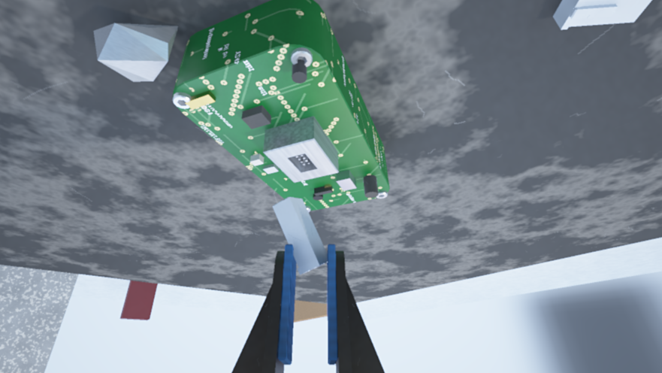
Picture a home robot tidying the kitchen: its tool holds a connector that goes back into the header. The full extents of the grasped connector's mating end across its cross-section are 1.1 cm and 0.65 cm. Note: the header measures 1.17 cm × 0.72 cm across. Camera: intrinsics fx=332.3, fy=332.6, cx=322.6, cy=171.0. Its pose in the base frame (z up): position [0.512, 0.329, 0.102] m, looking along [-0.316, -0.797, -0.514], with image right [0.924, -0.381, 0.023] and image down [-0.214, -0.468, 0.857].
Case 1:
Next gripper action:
Tilt the connector's tail end 24.8° to the left and 12.1° nearer to the camera, pivoting on its leading end. Shift the connector 5 mm to the right and 5 mm further from the camera. Then guide it straight in.
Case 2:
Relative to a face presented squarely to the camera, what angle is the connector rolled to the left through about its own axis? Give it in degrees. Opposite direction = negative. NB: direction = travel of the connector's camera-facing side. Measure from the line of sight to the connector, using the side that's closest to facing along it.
21.0
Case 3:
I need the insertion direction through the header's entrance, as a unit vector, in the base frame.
[0.00, 0.00, -1.00]
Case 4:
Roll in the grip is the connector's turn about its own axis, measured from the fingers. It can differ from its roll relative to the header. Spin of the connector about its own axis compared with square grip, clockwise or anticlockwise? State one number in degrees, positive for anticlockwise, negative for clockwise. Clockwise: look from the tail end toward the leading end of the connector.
20.3
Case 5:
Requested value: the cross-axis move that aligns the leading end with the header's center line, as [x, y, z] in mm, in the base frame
[2.4, -6.5, 0.0]
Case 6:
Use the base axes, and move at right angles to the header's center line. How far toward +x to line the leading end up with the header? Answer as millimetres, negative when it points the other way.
2
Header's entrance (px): (302, 163)
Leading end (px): (287, 201)
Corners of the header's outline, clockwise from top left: (287, 157), (305, 153), (317, 168), (301, 172)
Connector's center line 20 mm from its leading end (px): (312, 257)
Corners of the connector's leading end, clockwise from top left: (272, 205), (288, 196), (301, 198), (286, 206)
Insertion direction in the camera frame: [-0.02, -0.86, 0.51]
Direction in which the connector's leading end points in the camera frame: [-0.42, -0.87, 0.26]
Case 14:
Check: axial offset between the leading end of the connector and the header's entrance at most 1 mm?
No
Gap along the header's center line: 18 mm
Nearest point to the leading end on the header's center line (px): (302, 207)
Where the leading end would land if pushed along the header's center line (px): (289, 156)
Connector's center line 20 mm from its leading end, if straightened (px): (285, 261)
